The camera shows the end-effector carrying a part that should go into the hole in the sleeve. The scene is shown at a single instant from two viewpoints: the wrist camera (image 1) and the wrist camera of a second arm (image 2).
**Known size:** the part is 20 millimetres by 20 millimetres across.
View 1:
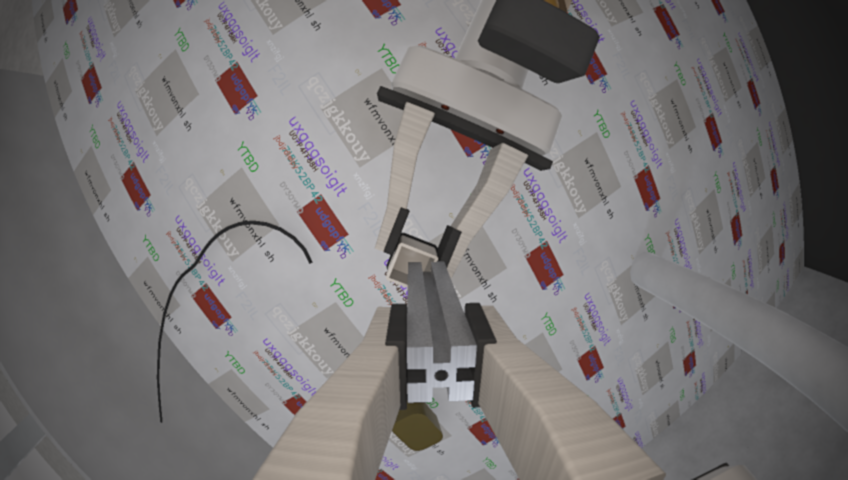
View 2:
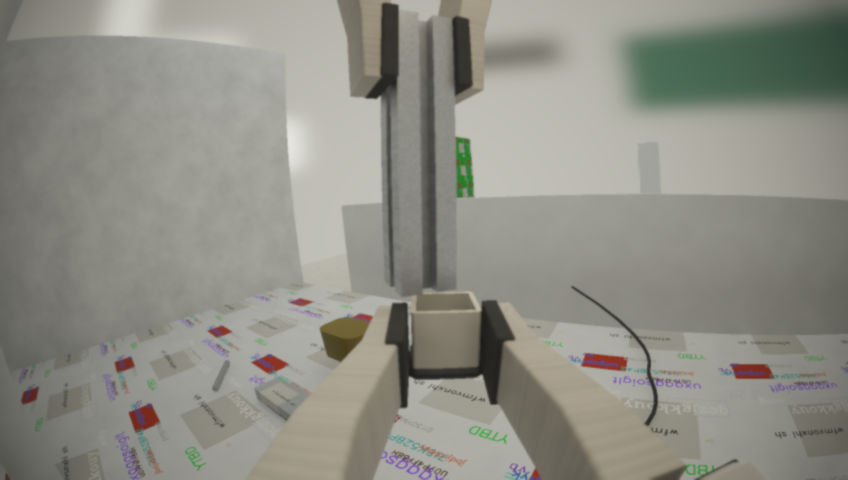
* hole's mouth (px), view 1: (411, 268)
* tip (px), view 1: (426, 279)
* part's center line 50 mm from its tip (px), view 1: (431, 314)
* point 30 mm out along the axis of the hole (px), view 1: (411, 286)
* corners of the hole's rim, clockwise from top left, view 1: (401, 245), (435, 258), (421, 290), (388, 277)
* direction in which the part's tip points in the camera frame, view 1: [-0.04, -0.19, 0.98]
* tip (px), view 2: (419, 285)
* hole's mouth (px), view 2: (444, 301)
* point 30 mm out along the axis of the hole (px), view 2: (443, 218)
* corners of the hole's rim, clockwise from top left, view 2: (416, 294), (468, 292), (476, 309), (415, 311)
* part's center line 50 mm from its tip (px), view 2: (416, 144)
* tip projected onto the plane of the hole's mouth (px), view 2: (419, 301)
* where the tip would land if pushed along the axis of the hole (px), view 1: (425, 275)
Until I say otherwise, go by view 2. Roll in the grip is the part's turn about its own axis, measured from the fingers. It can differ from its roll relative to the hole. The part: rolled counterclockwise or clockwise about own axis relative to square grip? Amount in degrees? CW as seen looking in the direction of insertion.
0°
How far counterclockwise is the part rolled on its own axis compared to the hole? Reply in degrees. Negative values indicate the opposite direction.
22
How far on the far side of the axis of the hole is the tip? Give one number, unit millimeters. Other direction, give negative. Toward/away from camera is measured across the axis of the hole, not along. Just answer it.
0.9
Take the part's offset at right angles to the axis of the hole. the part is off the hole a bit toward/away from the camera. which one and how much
away, 0.9 mm
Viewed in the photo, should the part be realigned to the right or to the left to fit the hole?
Right
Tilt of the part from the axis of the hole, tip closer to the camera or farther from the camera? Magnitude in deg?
farther, 1°
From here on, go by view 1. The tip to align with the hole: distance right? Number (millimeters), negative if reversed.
-7.7
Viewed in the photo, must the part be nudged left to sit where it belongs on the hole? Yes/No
Yes
